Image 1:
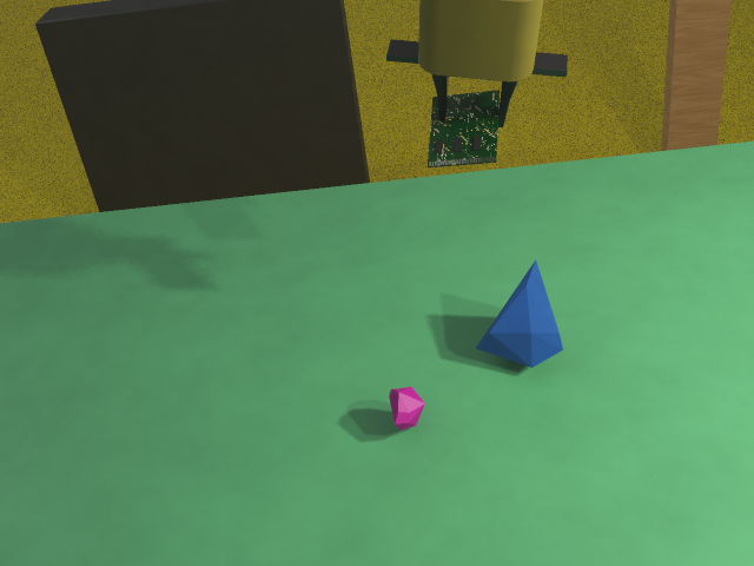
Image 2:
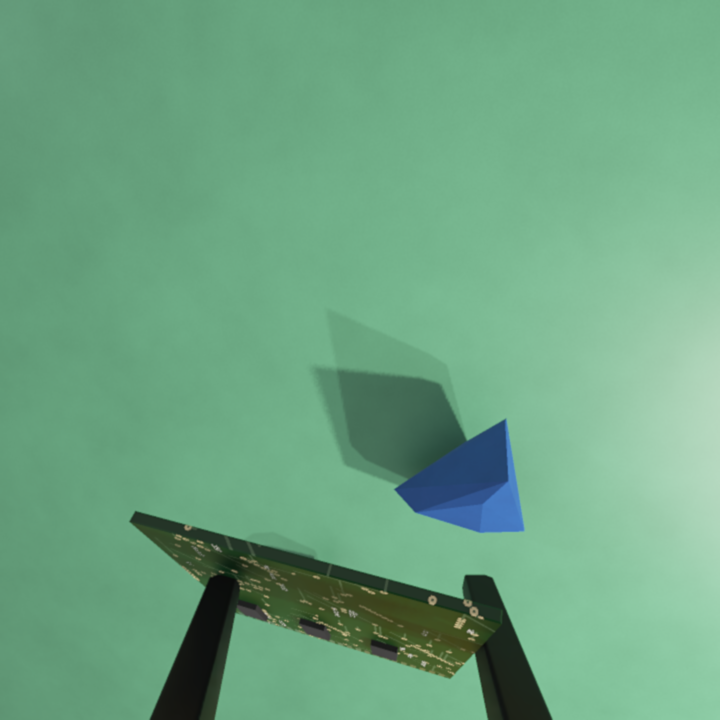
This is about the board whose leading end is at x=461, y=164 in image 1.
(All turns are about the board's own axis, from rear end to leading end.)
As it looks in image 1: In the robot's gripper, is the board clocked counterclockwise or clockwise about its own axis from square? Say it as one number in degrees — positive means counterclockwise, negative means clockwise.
+15
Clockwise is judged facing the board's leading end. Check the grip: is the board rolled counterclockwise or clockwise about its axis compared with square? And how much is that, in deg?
Counterclockwise, 15 degrees
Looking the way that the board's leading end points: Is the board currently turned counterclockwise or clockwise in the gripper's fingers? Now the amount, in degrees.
Clockwise, 15 degrees
